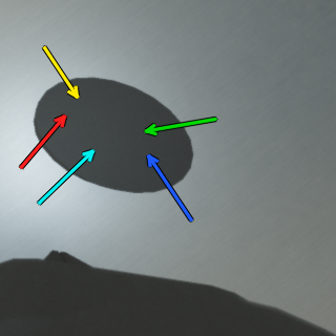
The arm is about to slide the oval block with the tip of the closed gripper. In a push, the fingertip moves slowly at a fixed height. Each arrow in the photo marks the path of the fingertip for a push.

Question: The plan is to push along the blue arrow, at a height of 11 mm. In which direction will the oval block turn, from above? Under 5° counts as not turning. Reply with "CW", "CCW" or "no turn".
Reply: CCW

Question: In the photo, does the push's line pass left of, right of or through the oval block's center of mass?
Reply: Right of it

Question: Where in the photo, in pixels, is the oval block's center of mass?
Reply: (107, 136)

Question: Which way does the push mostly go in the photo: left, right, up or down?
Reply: up

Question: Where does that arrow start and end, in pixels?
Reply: From (191, 219) to (149, 156)
